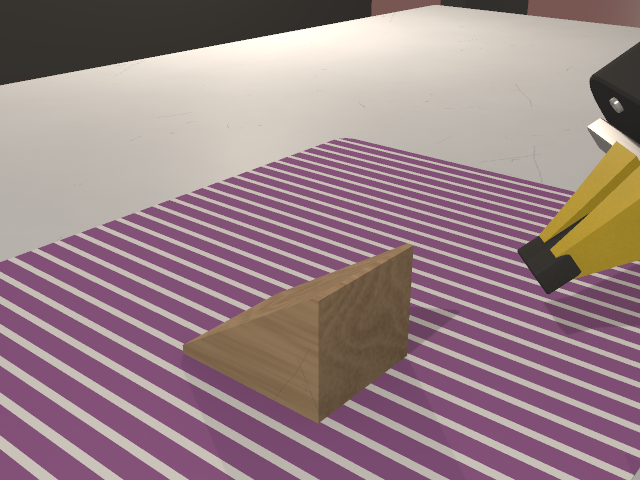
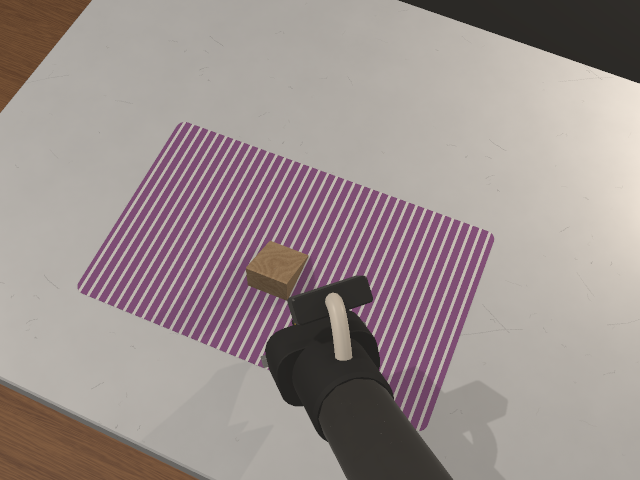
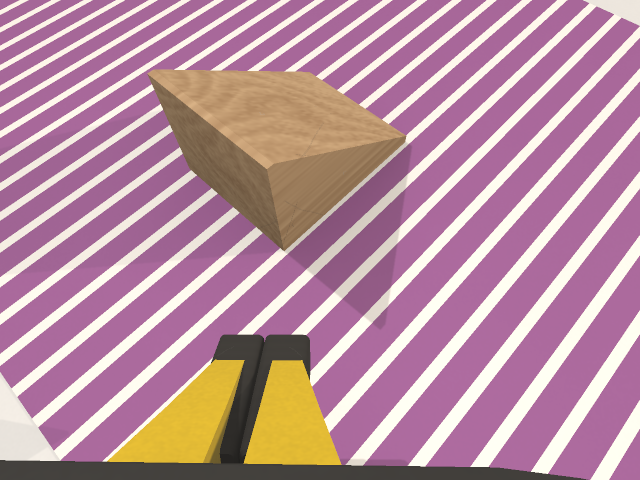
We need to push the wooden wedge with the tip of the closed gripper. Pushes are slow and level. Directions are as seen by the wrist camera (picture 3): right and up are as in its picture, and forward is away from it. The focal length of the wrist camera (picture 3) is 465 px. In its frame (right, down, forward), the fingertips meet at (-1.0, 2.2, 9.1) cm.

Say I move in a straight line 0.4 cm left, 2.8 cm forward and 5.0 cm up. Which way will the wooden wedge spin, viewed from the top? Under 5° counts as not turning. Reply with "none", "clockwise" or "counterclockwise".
none

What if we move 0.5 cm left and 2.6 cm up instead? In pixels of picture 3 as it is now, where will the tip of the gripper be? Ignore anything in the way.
(241, 220)
